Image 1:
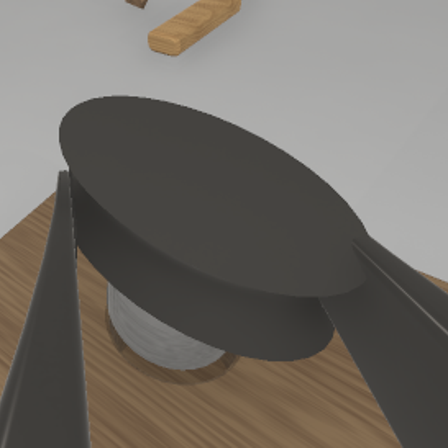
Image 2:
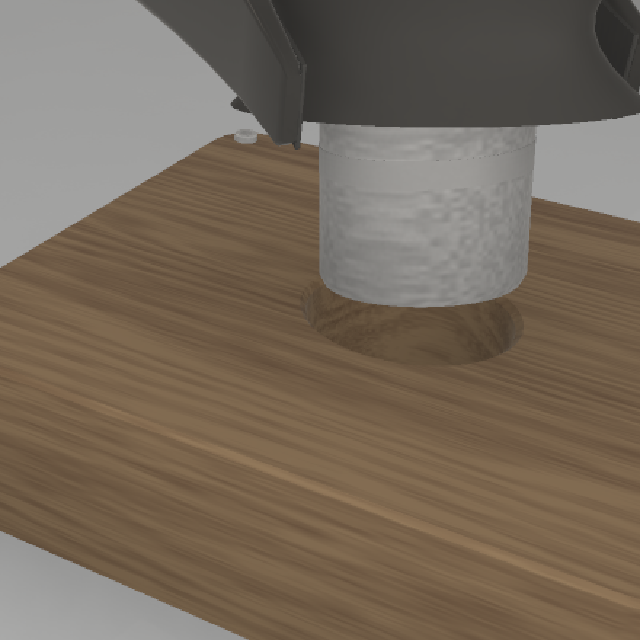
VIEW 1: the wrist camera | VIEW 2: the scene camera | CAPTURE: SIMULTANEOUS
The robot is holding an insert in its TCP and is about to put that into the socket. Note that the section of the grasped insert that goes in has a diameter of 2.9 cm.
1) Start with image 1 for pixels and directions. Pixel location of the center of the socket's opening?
[173, 318]

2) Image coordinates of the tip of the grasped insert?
[169, 306]

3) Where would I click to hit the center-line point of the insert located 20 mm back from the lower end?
[179, 257]

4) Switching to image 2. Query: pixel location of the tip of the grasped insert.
[420, 278]

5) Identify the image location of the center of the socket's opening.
[410, 311]

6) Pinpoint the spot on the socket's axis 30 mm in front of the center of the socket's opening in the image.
[444, 112]

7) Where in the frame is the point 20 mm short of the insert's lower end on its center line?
[425, 139]

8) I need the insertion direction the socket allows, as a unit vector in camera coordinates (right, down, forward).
[-0.01, 0.84, 0.55]

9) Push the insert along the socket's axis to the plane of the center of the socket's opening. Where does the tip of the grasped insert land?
[415, 309]

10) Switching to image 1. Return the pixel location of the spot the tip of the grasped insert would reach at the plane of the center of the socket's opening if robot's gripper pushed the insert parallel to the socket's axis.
[169, 320]

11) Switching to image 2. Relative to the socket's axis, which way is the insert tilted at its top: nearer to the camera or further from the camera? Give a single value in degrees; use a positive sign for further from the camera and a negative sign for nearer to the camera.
+9

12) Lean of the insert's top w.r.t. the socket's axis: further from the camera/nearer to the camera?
Further

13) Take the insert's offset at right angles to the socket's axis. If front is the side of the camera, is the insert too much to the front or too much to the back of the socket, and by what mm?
Too much to the back, 0.9 mm.

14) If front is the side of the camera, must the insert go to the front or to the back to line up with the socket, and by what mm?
To the front, 0.9 mm.

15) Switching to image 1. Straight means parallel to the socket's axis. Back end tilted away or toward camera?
toward

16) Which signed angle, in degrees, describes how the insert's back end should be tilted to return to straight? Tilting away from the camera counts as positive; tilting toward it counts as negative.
+10°

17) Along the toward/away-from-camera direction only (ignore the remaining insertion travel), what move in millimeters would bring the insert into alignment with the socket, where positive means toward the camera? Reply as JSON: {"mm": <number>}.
{"mm": -0.8}

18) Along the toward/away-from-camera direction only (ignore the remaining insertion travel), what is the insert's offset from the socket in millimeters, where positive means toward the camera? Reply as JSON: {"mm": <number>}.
{"mm": 0.8}
